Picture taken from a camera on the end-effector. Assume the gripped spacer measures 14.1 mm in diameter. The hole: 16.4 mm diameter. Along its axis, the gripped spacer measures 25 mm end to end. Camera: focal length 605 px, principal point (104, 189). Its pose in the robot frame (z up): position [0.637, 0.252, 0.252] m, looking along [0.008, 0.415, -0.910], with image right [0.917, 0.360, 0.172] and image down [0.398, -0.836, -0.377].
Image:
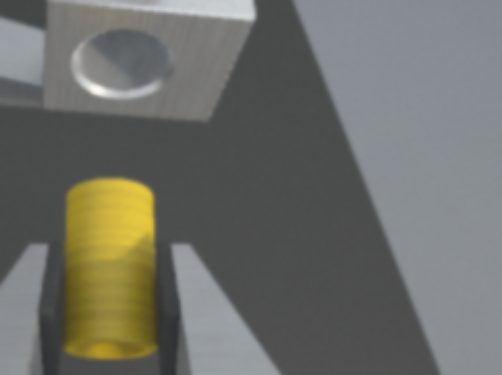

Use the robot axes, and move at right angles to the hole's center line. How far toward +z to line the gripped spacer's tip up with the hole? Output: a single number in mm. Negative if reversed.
5.4
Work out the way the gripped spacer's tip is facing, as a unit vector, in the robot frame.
[-0.35, 0.93, -0.05]
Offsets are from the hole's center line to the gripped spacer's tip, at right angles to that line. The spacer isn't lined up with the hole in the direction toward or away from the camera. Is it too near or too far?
Too far
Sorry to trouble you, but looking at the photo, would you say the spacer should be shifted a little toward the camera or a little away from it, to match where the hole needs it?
toward
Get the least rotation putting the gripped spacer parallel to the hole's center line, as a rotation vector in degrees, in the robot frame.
[-3, -1, -1]
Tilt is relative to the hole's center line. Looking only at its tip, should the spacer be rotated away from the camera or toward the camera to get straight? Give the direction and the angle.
Away from the camera, 4°
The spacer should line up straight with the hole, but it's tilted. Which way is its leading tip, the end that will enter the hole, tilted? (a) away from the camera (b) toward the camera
b
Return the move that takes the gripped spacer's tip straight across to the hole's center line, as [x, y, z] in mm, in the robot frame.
[1.0, 1.0, 5.4]
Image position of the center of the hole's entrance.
(123, 66)
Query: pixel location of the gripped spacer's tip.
(109, 197)
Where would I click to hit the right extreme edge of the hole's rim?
(169, 66)
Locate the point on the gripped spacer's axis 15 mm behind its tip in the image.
(109, 285)
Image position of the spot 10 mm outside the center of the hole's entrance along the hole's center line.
(123, 112)
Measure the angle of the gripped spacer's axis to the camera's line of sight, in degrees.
65
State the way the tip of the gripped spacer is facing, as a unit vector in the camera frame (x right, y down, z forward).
[0.00, -0.90, 0.43]
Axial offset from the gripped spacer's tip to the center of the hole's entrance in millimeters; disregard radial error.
23.8 mm
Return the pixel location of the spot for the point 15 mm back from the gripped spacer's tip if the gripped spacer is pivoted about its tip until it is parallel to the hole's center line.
(109, 283)
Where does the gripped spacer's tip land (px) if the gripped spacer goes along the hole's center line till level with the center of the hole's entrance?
(110, 84)
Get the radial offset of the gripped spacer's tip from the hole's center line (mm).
5.6
